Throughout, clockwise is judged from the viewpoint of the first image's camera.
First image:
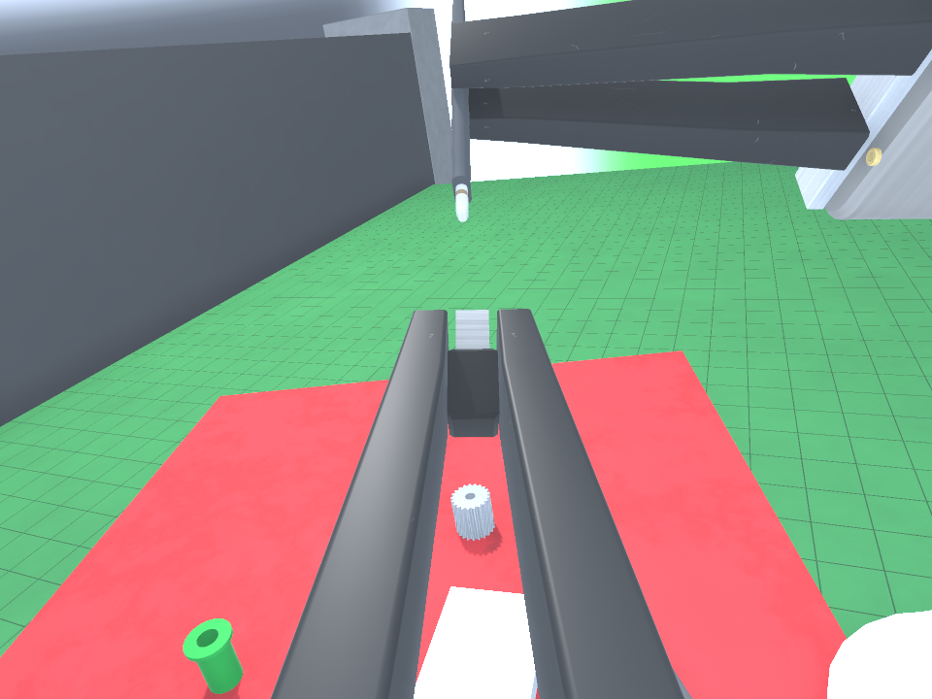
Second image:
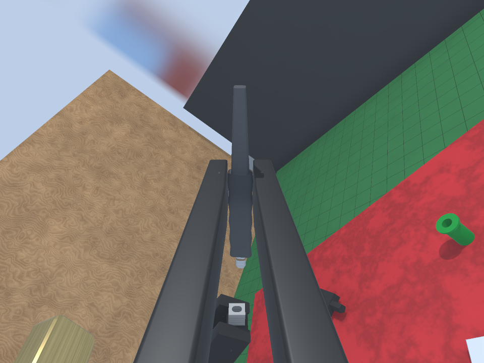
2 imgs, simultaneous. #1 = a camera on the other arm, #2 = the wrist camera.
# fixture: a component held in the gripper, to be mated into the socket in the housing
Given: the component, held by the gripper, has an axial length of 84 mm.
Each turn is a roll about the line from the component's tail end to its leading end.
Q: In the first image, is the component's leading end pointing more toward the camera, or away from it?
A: toward
